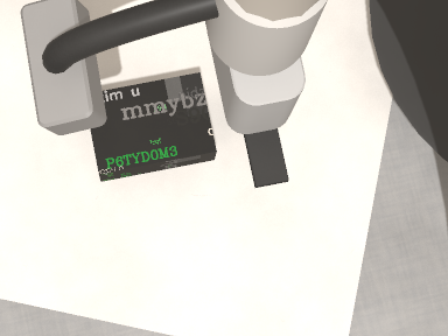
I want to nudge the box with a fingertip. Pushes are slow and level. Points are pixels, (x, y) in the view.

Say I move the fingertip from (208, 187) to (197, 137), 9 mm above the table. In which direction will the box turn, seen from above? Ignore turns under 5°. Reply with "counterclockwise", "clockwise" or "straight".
counterclockwise
